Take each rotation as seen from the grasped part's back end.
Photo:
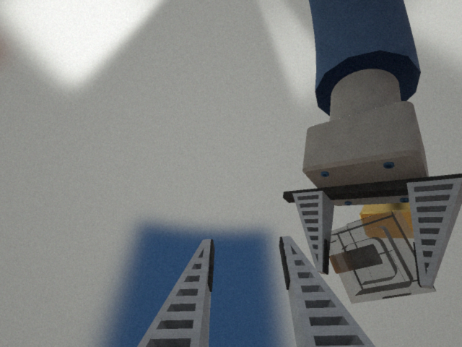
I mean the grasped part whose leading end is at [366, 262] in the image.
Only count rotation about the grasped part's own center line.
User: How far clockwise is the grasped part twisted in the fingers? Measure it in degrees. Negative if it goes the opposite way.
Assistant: 19
